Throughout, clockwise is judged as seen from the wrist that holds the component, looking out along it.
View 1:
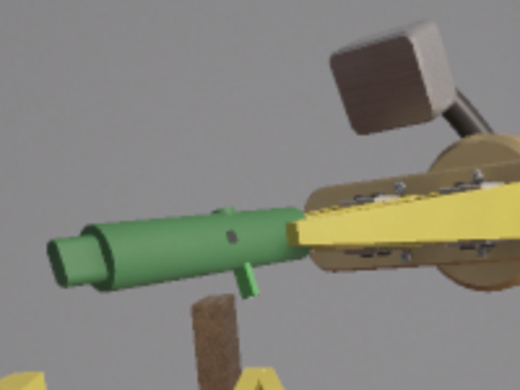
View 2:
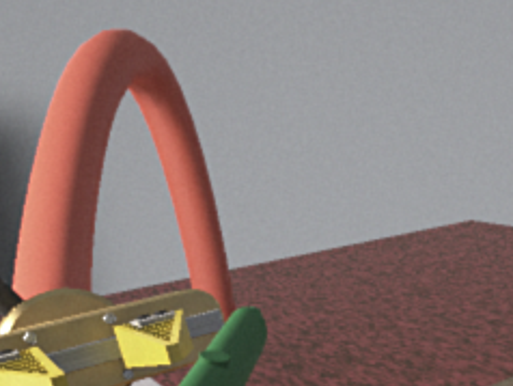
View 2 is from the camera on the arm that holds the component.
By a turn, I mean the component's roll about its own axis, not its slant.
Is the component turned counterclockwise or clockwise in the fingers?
clockwise
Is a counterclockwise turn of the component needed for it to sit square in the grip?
yes
